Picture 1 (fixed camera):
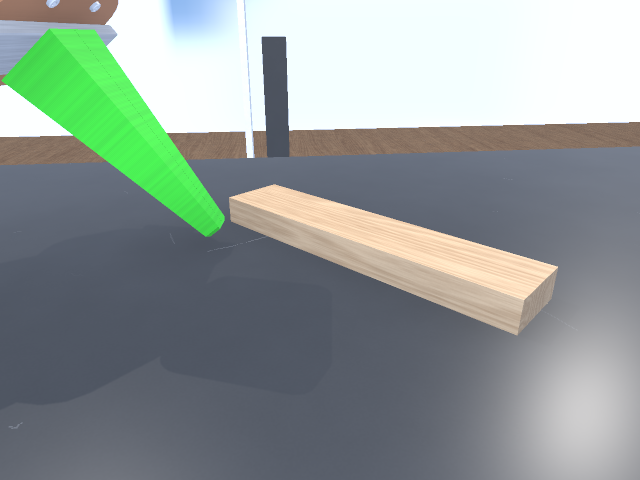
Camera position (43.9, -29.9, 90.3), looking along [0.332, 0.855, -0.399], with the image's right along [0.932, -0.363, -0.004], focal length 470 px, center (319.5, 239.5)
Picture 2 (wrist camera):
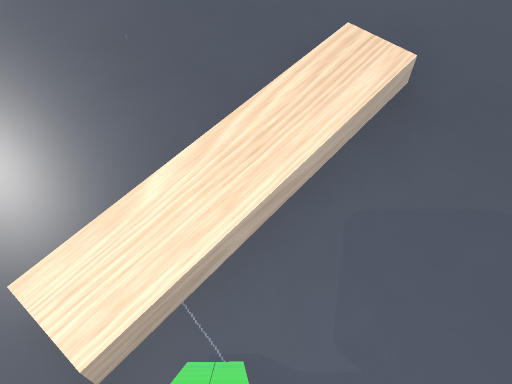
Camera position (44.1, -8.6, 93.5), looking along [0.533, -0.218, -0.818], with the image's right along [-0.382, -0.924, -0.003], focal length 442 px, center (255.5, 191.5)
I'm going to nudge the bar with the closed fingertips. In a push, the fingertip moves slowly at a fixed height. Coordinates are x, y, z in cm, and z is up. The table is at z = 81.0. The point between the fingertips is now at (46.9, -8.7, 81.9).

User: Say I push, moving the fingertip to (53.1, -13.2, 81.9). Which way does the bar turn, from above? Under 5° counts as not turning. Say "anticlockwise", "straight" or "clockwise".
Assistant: straight

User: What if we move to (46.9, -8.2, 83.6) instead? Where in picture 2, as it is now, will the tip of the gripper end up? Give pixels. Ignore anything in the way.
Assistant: (188, 366)
